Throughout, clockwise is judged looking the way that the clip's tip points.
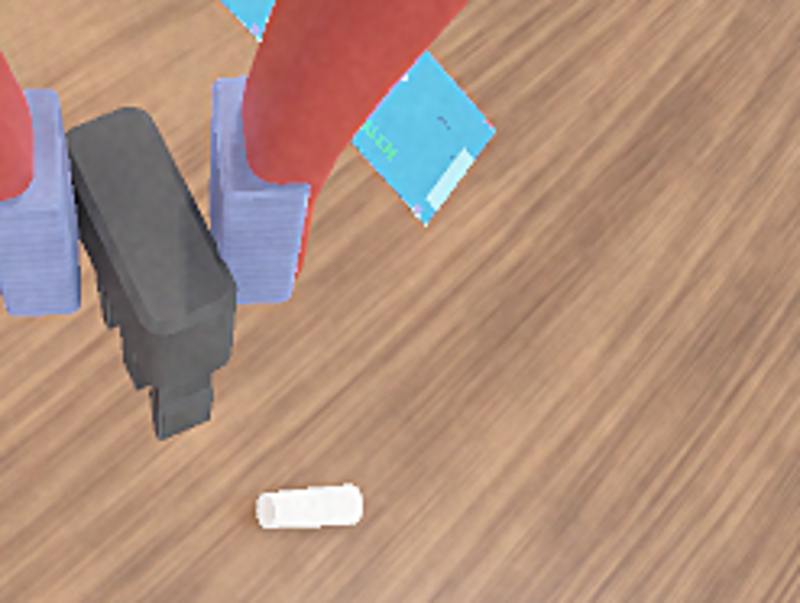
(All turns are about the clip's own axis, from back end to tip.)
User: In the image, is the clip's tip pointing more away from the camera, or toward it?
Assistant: Away
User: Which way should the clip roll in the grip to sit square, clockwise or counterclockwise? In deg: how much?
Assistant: Clockwise, 21 deg
